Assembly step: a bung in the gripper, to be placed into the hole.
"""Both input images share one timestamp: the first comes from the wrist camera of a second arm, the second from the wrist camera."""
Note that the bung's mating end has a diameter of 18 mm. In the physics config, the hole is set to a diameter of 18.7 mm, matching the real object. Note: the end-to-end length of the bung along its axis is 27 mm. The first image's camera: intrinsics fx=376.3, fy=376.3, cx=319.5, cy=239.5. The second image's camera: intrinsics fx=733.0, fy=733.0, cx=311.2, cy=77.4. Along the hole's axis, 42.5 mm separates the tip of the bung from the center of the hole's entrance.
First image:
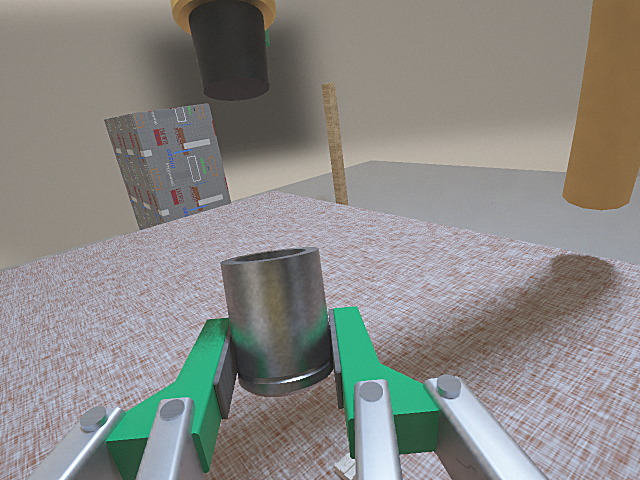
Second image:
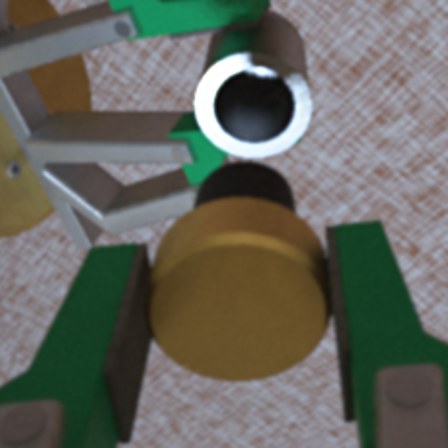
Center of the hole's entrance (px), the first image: (270, 254)
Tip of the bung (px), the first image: (237, 90)
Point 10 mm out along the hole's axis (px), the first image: (264, 216)
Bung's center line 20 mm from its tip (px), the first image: (225, 8)
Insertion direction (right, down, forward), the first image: [0.13, 0.99, 0.07]
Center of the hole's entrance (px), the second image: (254, 106)
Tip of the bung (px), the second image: (245, 203)
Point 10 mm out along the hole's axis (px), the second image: (253, 127)
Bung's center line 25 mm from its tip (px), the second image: (239, 304)
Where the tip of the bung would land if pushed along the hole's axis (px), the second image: (251, 97)
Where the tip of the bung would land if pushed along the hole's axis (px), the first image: (261, 256)

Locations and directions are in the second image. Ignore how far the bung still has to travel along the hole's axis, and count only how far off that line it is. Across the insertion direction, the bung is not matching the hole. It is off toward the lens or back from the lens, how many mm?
Toward the lens, 2 mm.

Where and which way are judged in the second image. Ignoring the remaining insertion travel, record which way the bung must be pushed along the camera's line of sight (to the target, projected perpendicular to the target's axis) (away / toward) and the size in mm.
Away, 2 mm
